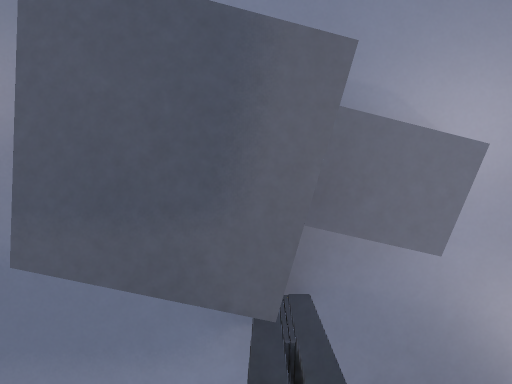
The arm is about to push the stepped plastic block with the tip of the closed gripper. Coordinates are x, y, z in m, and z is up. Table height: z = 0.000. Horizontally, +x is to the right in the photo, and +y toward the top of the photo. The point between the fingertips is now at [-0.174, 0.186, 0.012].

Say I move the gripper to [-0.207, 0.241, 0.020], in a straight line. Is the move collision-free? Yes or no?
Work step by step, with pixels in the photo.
Path of the gripper's tip: [282, 319] to [185, 188]
Height above the table: 0.012 m to 0.020 m
After 0.036 m, a finger hits the stepped plastic block at [274, 307].
Answer: No
